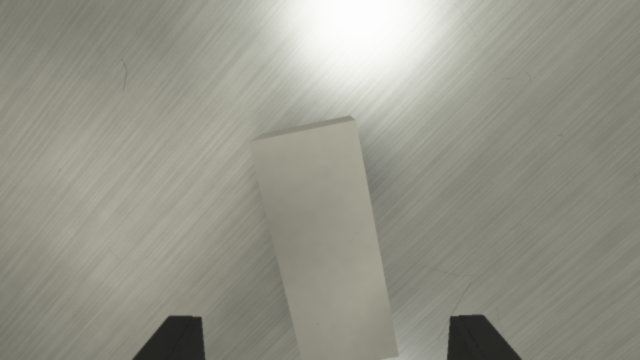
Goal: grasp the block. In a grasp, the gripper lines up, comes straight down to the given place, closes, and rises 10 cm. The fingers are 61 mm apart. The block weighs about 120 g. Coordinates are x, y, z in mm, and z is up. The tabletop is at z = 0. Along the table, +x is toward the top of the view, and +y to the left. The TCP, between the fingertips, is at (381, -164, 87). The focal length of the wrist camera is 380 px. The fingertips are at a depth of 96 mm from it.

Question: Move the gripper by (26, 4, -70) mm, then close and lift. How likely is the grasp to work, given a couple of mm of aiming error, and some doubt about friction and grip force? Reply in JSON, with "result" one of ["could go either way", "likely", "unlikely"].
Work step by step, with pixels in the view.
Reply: Open fingertips: (241, 186) and (388, 185)
Their height above the table: 17 mm
Way in: clear.
The fingers overlap it by 16 mm from their tips.
Width at the pads: 43 mm
Once gripped, the pads press on it about 10° from head-on.
Weight: about 120 g
Center of mass: (328, 240), 25 mm horizontally from the middle of where it's gripped
The pads can hold that.
Answer: {"result": "likely"}
